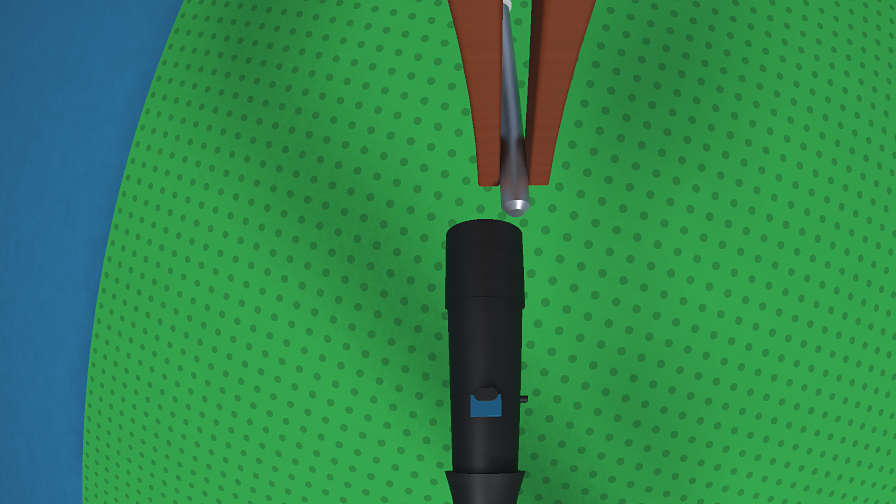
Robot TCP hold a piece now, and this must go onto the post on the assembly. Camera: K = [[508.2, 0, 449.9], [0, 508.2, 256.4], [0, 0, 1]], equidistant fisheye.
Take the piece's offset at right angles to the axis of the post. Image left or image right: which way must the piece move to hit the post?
Image right
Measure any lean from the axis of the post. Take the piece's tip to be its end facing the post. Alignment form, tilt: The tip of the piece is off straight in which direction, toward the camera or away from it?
The tip is off straight by 3° toward the camera.
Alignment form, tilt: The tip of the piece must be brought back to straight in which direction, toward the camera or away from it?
The tip must be brought back 3° away from the camera.
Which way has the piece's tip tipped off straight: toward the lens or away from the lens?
Toward the lens, by 3°.
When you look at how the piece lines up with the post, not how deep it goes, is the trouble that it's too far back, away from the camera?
Yes
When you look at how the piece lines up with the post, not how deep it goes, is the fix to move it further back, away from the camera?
No
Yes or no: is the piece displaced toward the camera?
No
